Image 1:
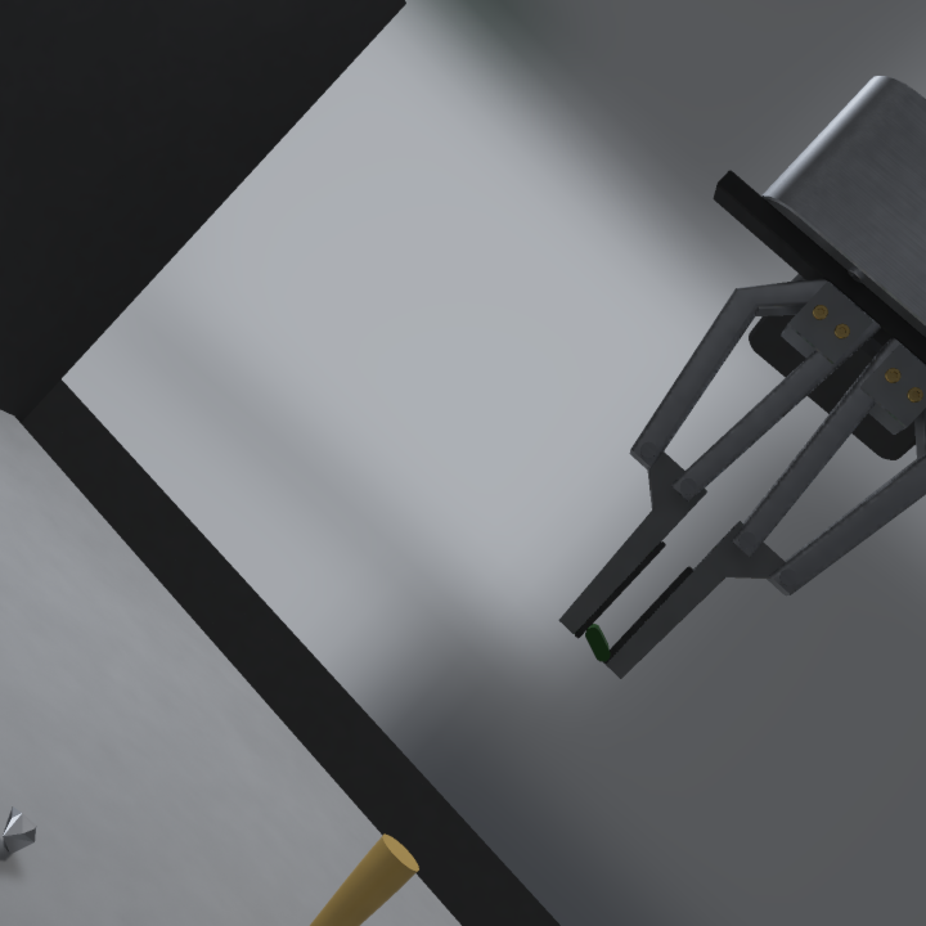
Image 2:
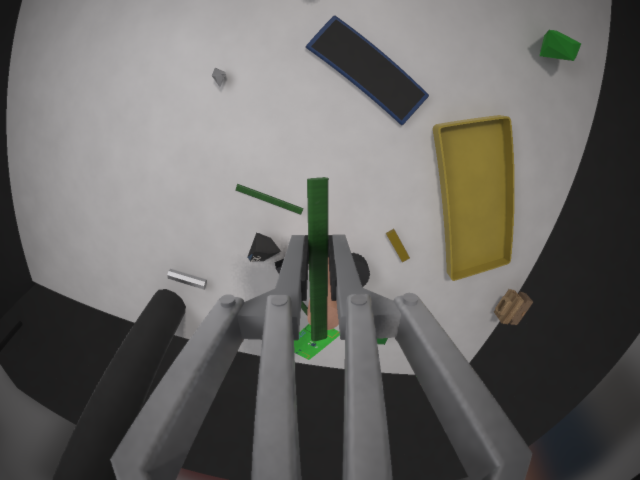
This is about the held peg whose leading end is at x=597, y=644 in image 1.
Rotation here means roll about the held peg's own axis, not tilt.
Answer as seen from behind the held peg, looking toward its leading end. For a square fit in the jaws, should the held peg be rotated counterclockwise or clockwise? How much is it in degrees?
Clockwise, 19.9°
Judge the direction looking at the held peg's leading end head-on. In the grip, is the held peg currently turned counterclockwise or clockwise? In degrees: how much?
Clockwise, 19.9°
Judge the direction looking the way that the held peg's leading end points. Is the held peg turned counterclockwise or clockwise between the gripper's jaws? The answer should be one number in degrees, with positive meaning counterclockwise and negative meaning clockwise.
19.9
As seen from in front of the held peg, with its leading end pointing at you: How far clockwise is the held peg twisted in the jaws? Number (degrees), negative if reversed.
19.9
